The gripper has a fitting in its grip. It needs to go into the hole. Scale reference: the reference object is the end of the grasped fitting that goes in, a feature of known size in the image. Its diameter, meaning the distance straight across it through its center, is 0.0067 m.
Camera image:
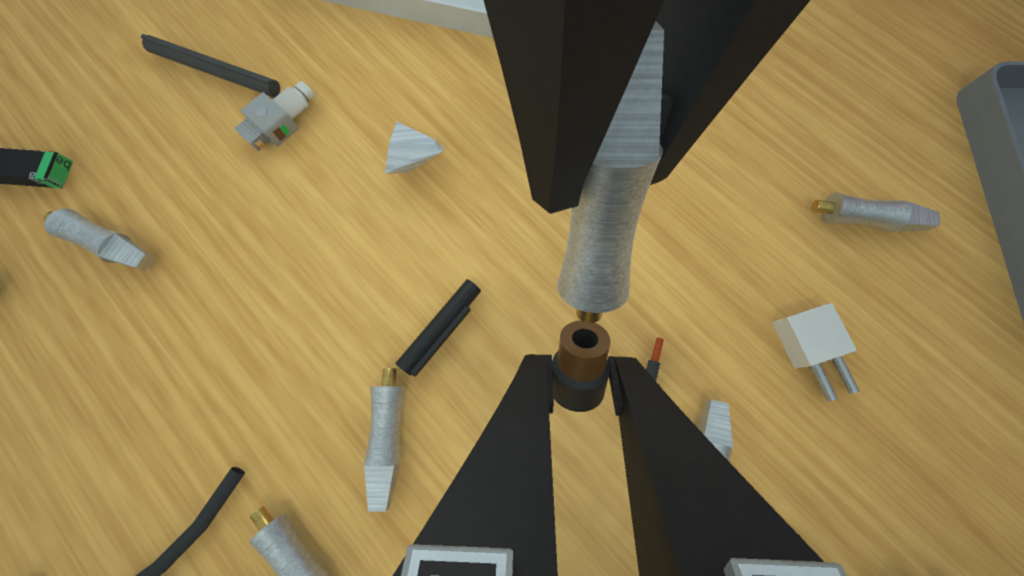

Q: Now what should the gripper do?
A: It's lined up and straight, so slide it straight in.
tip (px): (588, 314)
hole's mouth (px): (585, 338)
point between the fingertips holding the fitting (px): (602, 193)
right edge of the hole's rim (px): (598, 340)
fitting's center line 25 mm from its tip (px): (601, 231)
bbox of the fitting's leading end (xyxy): [575, 304, 602, 323]
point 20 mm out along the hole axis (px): (594, 281)
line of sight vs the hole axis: 42°
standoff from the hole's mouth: 9.2 mm
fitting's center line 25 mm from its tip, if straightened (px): (602, 231)
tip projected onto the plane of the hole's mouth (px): (585, 338)
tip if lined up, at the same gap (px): (589, 314)
